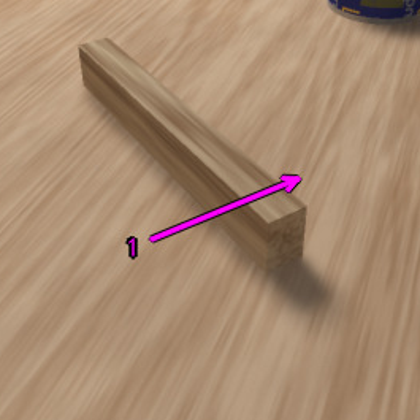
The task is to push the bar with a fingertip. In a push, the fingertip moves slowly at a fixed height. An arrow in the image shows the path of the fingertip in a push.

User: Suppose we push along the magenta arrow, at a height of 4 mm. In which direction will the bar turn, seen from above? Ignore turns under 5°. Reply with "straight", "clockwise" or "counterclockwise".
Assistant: counterclockwise
